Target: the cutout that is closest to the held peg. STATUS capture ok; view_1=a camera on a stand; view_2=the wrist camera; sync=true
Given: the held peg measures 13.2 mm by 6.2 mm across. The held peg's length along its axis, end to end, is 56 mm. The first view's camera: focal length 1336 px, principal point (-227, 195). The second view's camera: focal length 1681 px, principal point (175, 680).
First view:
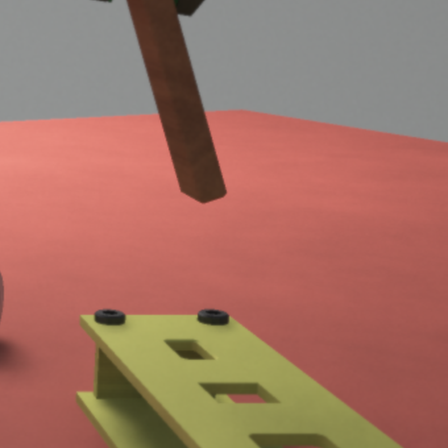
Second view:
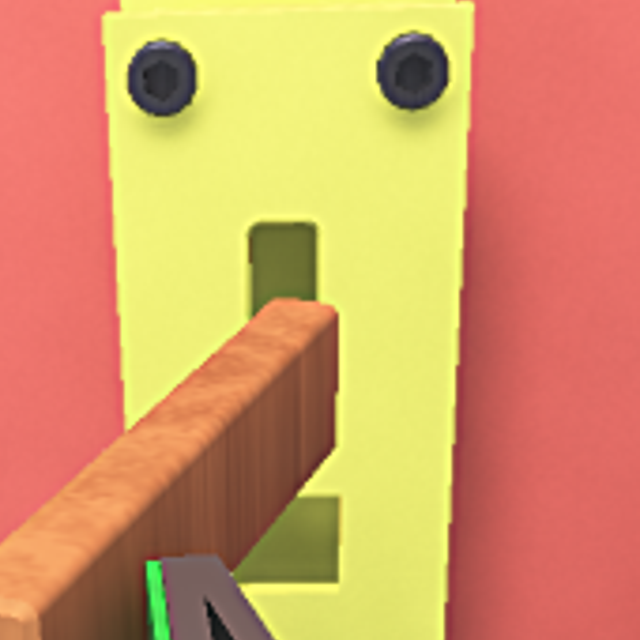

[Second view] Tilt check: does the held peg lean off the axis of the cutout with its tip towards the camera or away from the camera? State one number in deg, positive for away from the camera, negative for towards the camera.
-0.4
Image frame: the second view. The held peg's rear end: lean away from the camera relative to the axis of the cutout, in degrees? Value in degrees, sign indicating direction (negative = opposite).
+0.4
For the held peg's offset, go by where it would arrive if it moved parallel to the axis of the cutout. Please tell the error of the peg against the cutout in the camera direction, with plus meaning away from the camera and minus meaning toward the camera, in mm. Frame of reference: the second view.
-3.2 mm
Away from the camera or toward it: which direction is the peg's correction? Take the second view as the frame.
Away from the camera.
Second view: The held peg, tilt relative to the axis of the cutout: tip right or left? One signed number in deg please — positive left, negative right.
-19.0
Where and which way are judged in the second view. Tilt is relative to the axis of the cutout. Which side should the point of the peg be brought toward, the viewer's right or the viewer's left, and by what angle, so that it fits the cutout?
The viewer's left, 19.0°
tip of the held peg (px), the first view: (204, 195)
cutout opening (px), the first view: (190, 349)
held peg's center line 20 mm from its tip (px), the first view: (179, 106)
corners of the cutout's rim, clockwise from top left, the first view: (163, 339), (195, 339), (217, 359), (184, 359)
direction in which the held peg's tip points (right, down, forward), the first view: [0.32, 0.93, 0.18]
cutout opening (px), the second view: (284, 293)
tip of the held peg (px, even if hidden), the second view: (305, 374)
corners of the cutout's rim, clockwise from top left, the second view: (248, 225), (318, 223), (318, 358), (250, 359)
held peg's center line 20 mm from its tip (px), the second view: (219, 464)
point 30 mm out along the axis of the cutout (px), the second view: (282, 397)
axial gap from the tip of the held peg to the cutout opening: 33.0 mm
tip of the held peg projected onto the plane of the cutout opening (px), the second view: (303, 262)
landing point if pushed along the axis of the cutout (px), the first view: (194, 344)
